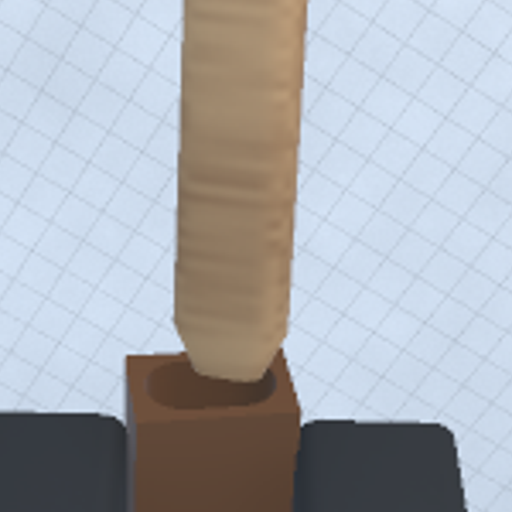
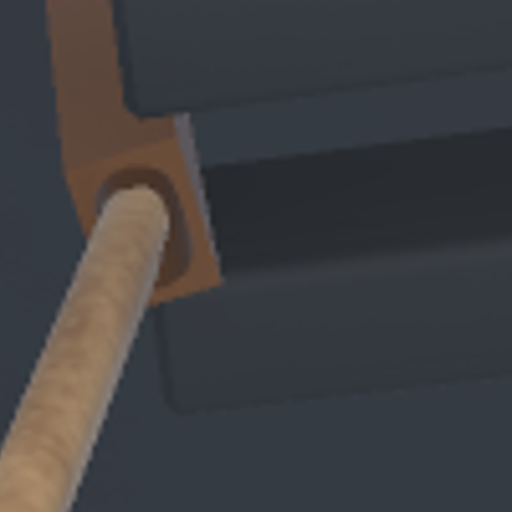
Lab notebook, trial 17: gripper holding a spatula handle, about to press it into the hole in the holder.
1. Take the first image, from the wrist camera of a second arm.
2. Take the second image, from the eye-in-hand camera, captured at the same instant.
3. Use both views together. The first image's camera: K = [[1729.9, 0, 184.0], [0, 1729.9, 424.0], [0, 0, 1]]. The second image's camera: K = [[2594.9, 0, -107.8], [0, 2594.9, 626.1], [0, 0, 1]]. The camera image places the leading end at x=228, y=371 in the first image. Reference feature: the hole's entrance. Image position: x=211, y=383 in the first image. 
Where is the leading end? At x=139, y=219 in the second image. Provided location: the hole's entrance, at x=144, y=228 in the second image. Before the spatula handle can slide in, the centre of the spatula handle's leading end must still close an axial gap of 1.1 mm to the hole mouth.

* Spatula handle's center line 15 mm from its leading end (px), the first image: x=236, y=196

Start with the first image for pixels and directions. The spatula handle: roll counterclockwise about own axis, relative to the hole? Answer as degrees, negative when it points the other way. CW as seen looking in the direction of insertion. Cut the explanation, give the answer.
-27

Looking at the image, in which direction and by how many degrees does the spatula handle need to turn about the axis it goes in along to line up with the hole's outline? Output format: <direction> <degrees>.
counterclockwise 27
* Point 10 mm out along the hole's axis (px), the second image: x=153, y=288
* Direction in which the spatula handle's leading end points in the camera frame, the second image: [0.26, -0.59, 0.76]
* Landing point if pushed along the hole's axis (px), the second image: x=138, y=213
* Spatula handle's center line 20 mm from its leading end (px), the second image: x=88, y=348

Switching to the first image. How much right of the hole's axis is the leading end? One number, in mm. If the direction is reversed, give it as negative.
1.4
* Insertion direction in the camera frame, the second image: [0.01, -0.58, 0.81]
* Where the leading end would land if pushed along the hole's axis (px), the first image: x=227, y=382
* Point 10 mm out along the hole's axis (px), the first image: x=214, y=283

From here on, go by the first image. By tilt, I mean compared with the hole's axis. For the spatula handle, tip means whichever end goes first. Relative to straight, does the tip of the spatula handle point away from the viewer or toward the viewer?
toward
